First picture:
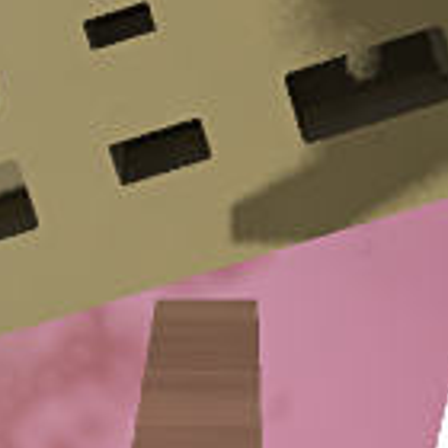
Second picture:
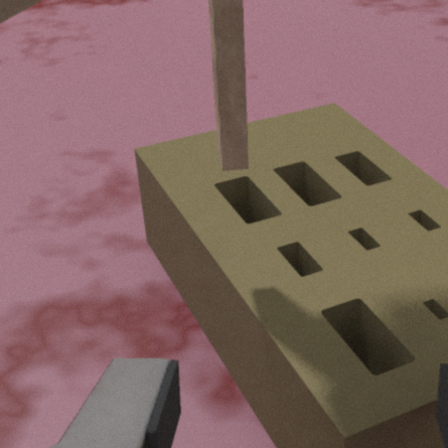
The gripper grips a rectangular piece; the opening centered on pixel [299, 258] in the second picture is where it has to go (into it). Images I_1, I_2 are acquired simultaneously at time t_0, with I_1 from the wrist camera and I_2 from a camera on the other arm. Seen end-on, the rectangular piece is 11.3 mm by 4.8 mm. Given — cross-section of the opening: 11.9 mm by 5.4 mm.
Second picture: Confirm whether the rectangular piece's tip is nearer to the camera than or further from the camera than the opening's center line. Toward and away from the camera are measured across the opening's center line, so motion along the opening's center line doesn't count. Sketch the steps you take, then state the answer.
Leading end at [232, 156], opening at [299, 258]
Gap along the axis ≈ 29.0 mm
Pushed straight in, it lands at [239, 280]
Its miss has a component of 20.5 px nearer to the camera
Scale that way ≈ 2.89 px/mm
Offset = 20.5 / 2.89 = 7.1 mm
So: nearer

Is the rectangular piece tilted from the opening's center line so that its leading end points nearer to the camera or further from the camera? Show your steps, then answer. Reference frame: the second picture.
Leading end at [232, 156]
20 mm back along its center line: [227, 51]
If it were straight, that would be at [226, 52]
The difference has a component of 1.2 px further from the camera
At about 2.23 px/mm, that's 1.2 / 2.23 = 0.5 mm
Its tail end leans asin(0.5 / 20) = 1° that way, so its leading end points nearer to the camera
So: nearer

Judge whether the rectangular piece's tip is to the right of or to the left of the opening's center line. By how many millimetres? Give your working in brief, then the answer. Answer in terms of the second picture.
Leading end at [232, 156], opening at [299, 258]
Gap along the axis ≈ 29.0 mm
Pushed straight in, it lands at [239, 280]
Its miss has a component of 61.0 px to the left
Scale that way ≈ 4.78 px/mm
Offset = 61.0 / 4.78 = 12.8 mm
So: left, 12.8 mm

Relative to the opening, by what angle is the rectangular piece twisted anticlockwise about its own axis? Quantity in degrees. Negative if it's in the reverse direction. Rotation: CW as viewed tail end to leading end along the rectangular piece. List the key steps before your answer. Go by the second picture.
Across its leading end, its midline runs from [219, 157] to [245, 155]
Matched to the opening, that would run from [220, 159] to [244, 153]
So it's rolled about 18° clockwise
So: -18
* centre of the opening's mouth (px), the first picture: [160, 151]
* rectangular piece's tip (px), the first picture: [206, 319]
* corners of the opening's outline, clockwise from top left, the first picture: [107, 145], [199, 116], [213, 158], [121, 187]
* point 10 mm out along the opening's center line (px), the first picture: [159, 167]
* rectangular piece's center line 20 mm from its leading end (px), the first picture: [203, 368]
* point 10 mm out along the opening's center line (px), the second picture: [299, 219]
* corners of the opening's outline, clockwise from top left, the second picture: [276, 247], [298, 241], [324, 270], [301, 277]
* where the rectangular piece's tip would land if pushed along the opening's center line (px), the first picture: [204, 259]
